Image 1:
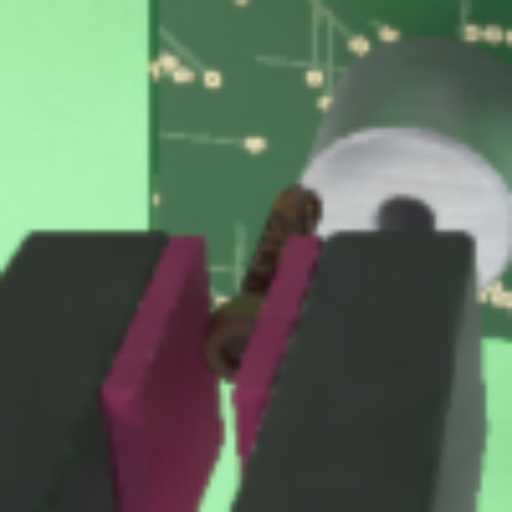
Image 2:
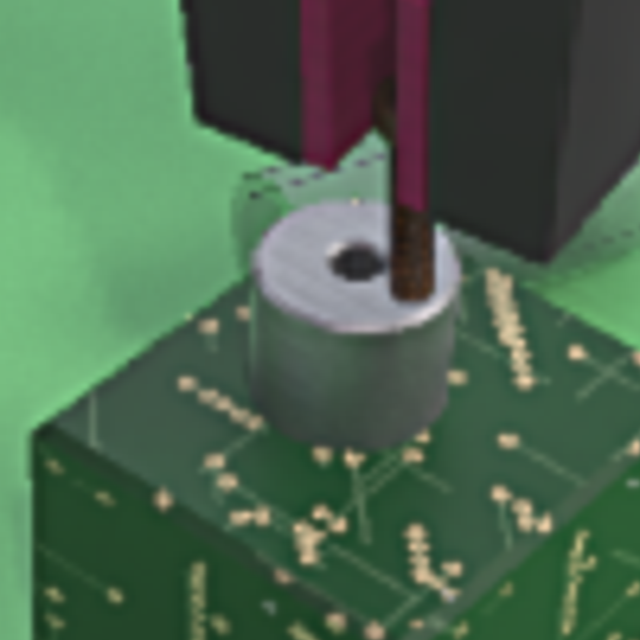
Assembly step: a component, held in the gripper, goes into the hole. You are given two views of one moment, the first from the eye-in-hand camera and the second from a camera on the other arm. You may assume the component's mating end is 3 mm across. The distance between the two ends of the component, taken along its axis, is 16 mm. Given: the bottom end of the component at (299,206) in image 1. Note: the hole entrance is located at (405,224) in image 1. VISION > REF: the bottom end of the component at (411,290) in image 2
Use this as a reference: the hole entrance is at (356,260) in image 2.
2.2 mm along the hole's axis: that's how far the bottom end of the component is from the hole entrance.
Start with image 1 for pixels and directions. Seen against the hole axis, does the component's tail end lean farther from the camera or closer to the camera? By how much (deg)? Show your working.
Tip at (299,206)
10 mm back along its center line: (265,294)
If it were straight, that would be at (263,308)
The difference has a component of 13.4 px closer to the camera
At about 14.16 px/mm, that's 13.4 / 14.16 = 0.9 mm
Its tail end leans asin(0.9 / 10) = 5° that way, so its tip points farther from the camera
Final answer: closer, 5 degrees

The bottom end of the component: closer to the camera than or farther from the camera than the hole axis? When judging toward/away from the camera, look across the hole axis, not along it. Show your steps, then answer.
Image 1: tip at (299,206), hole at (405,224)
Image 2: tip at (411,290), hole at (356,260)
Let g be the gap along the axis, d the offset away from image 1's camera, and s the offset to the right in image 1
s ≈ -6.3 mm
In image 1 it looks 0.6 mm out along the axis: 0.6 g + 0.8 d + 0.02 s = 0.6
In image 2 it looks 3.5 mm across the axis (right is positive): 0.76 d - 0.65 s = 3.5
Solving: g = 2.3 mm, d = -0.8 mm
Final answer: closer
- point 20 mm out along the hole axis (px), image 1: (341,437)
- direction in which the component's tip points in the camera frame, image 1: [0.00, -0.38, 0.92]
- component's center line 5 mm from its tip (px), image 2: (411,231)
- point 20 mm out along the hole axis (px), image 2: (375,4)
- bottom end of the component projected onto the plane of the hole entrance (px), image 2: (408,316)
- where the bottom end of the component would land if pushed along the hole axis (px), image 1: (307,184)

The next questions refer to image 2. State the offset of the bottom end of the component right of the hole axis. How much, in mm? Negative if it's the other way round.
3.6

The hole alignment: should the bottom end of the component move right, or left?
left
